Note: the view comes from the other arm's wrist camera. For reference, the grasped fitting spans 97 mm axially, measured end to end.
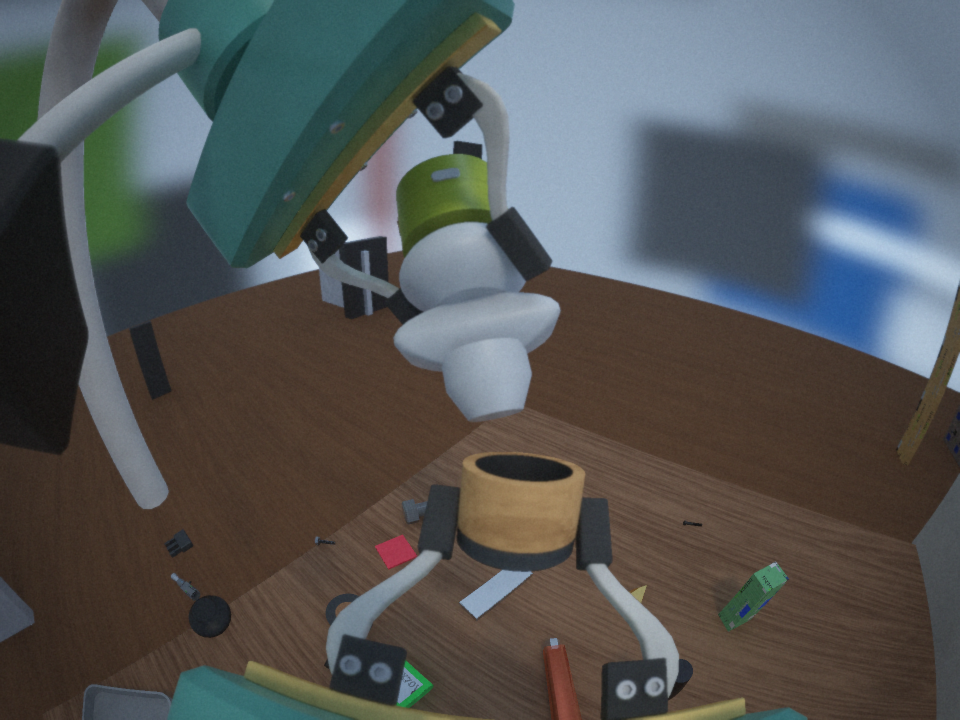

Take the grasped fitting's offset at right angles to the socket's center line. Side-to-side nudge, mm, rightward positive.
10.7 mm

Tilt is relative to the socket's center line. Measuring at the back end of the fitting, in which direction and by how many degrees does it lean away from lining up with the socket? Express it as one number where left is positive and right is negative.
+18°

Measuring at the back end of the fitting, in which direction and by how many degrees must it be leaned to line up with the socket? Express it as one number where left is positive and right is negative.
-18°

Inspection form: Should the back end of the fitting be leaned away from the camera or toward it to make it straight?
The back end should be leaned 14° toward the camera.

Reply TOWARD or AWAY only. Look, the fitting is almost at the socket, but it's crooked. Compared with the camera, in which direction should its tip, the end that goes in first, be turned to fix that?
AWAY

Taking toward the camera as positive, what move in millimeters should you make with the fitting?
13.2 mm

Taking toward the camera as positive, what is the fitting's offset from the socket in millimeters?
-13.2 mm

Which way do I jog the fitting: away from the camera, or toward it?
toward
